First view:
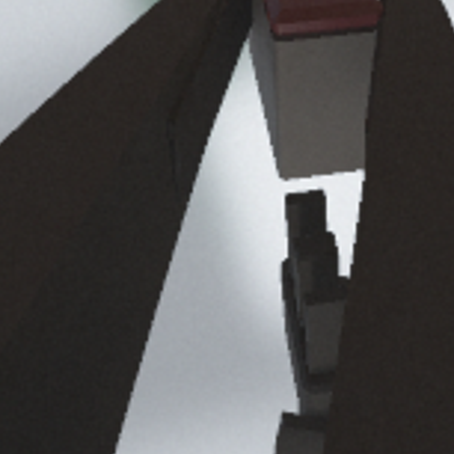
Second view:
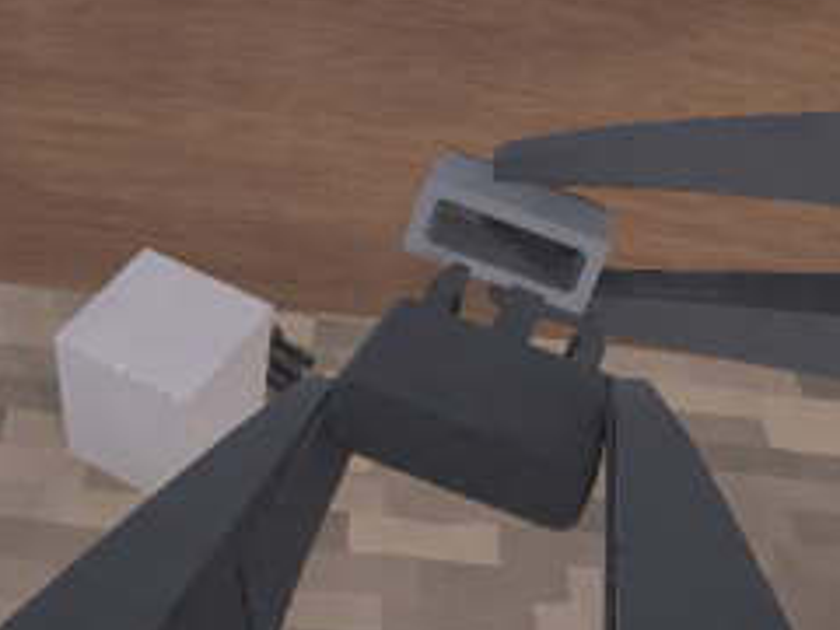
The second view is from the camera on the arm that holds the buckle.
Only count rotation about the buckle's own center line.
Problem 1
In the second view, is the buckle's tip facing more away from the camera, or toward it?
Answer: away

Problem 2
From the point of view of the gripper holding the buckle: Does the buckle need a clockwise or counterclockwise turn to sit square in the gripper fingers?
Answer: counterclockwise

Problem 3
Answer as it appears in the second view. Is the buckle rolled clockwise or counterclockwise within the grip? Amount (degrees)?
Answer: clockwise, 20 degrees

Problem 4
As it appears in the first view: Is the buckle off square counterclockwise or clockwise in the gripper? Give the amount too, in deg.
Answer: counterclockwise, 20 degrees
